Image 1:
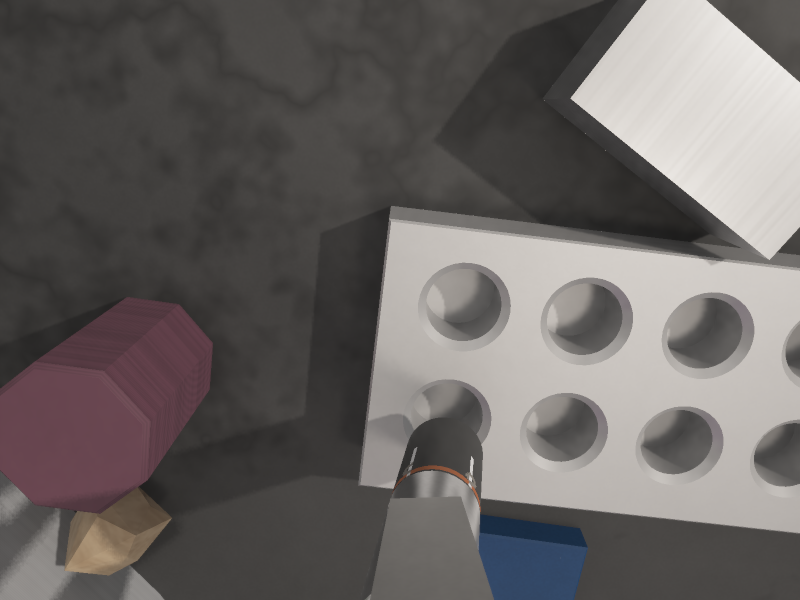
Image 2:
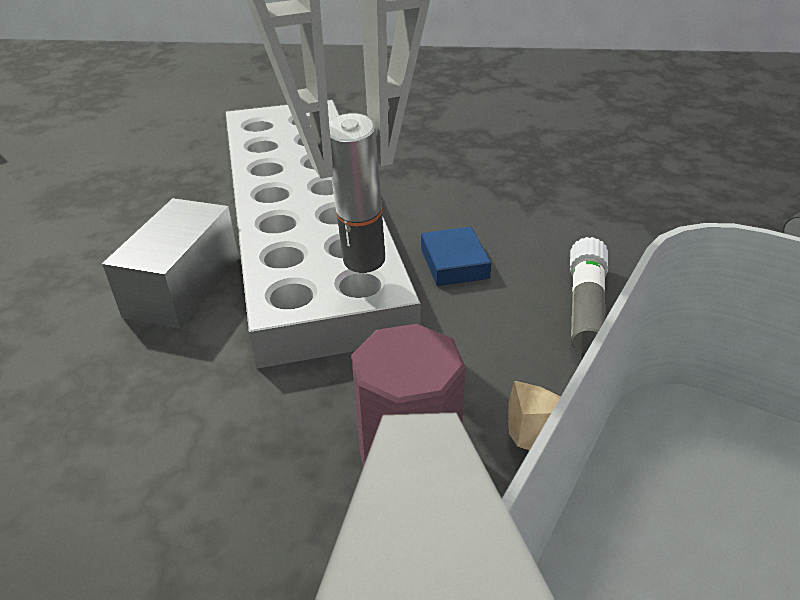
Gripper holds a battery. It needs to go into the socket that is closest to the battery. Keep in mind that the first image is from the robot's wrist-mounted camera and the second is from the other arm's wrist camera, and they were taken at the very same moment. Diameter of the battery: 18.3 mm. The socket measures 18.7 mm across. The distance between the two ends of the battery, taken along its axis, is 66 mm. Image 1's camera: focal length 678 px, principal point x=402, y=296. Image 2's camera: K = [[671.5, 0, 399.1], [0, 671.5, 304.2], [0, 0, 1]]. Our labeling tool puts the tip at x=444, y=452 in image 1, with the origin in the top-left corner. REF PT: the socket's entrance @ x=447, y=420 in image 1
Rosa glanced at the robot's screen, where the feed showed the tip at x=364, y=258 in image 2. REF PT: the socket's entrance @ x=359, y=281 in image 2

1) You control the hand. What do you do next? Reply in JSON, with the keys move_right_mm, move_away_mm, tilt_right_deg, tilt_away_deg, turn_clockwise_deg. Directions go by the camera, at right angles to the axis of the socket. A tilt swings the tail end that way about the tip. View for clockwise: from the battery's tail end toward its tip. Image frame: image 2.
{"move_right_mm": -2.6, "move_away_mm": 0.6, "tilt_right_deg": 2, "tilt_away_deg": 8, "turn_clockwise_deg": 0}

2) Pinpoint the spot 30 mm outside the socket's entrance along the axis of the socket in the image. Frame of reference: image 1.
x=455, y=483

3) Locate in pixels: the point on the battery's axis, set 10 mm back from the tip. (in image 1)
x=441, y=471

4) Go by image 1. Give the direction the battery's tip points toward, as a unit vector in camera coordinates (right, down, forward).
[0.14, -0.20, 0.97]

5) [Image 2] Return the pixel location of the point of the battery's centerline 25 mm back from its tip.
x=359, y=213

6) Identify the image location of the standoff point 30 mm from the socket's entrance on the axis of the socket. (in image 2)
x=356, y=223

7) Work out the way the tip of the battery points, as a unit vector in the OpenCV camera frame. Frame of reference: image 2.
[0.04, 0.68, 0.73]

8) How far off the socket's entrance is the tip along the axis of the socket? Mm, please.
12.7 mm

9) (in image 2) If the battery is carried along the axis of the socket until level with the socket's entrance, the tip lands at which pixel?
x=365, y=282

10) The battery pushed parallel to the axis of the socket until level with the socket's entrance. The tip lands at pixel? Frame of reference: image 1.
x=442, y=428

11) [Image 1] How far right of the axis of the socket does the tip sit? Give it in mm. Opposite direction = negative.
-1.5
